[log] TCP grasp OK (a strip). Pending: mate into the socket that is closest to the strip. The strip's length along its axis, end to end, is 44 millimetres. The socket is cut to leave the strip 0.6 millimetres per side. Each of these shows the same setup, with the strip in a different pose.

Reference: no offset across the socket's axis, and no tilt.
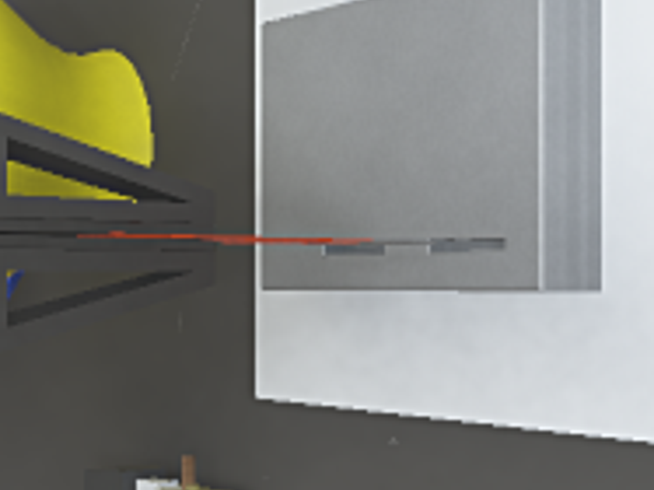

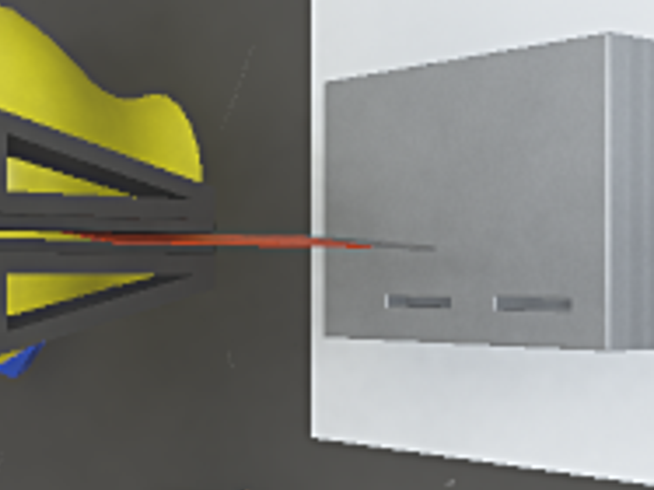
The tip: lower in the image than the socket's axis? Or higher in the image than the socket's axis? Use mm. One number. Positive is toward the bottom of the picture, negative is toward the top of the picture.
-8.4

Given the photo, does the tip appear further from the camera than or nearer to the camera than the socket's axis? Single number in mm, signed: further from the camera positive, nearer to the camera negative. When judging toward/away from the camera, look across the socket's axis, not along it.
-0.9

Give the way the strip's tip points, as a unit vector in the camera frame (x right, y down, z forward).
[0.70, 0.00, 0.71]

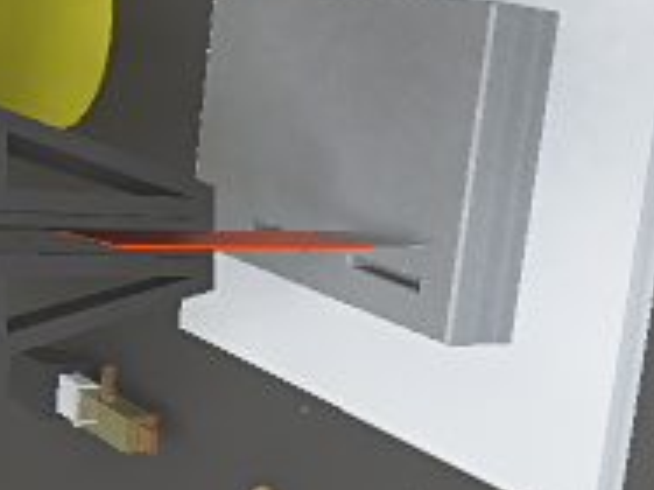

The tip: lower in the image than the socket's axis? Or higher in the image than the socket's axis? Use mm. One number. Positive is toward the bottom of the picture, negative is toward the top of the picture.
-4.4

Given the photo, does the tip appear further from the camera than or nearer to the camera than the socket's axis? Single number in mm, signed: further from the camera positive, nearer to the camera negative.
-5.1

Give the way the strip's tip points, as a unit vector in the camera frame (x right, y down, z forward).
[0.71, -0.01, 0.70]

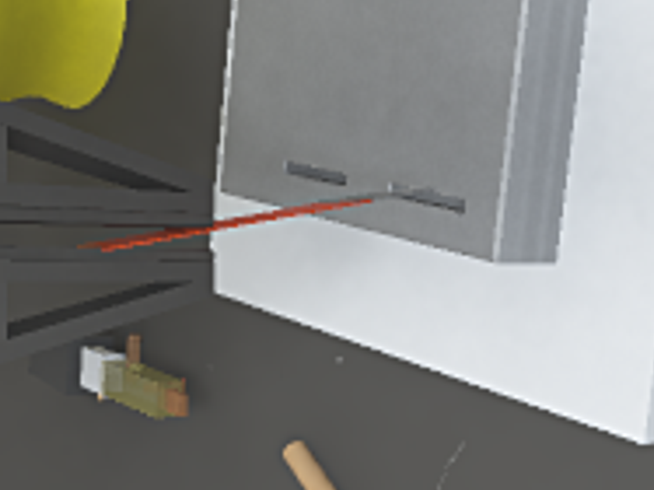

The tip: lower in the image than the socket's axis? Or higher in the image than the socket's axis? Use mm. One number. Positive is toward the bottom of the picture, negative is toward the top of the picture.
-0.8

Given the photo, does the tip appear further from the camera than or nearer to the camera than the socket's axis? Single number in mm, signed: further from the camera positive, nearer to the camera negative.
-3.0

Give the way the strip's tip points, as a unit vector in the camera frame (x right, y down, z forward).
[0.74, -0.19, 0.65]
